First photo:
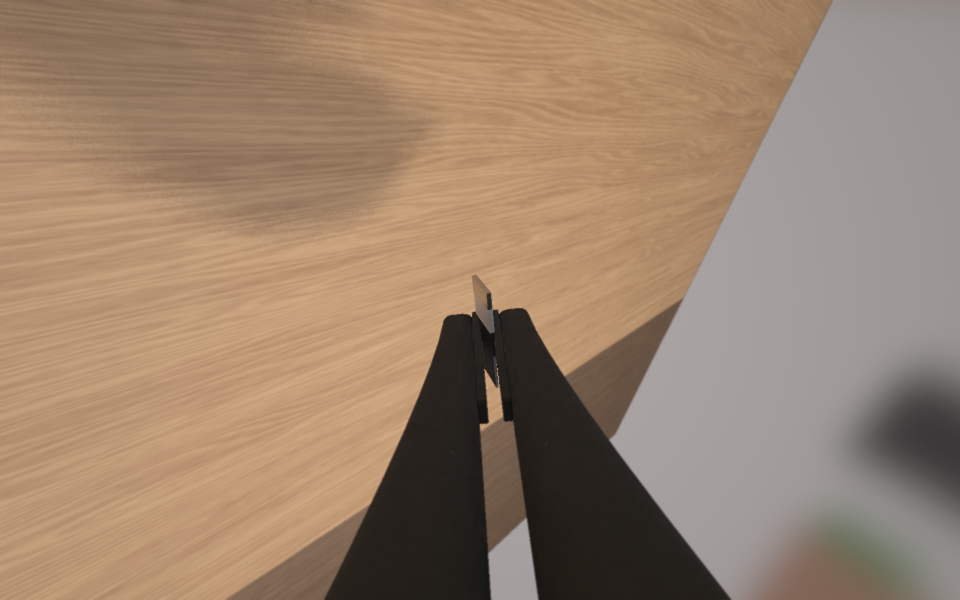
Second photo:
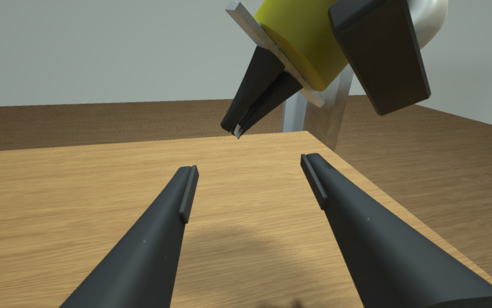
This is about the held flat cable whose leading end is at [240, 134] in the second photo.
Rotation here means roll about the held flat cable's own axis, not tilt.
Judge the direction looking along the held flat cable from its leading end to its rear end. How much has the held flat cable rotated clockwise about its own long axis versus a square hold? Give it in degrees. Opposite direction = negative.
-19
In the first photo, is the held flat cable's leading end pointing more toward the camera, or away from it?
Toward
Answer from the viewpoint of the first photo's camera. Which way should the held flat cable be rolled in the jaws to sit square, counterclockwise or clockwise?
Clockwise
